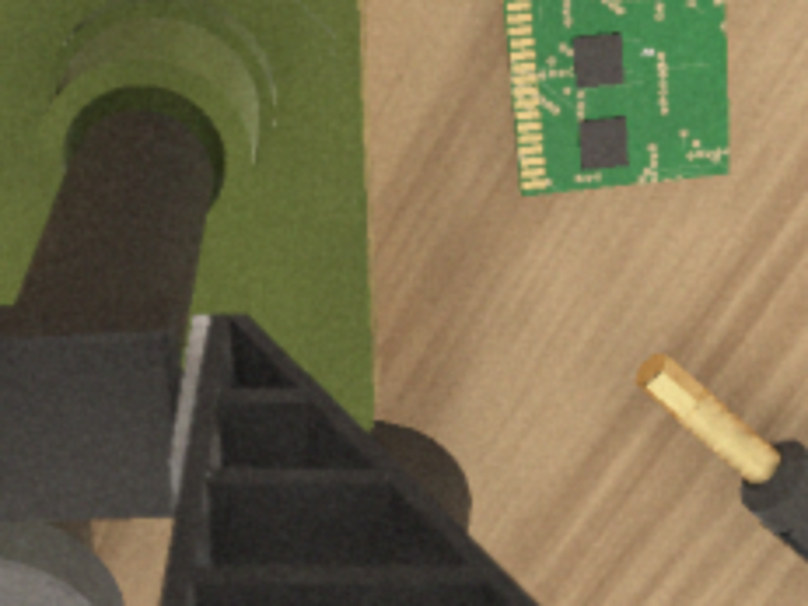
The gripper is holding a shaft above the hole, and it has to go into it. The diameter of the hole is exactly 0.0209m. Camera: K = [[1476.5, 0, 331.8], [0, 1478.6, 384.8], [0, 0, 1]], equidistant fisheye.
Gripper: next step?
Move the shaft 1.5 mm to the far side. Then push it straight in.
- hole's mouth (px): (143, 163)
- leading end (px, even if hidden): (141, 172)
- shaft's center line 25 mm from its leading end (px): (115, 266)
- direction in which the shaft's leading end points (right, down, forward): [0.00, -0.52, 0.85]
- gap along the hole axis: 6.1 mm
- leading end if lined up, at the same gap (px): (137, 182)
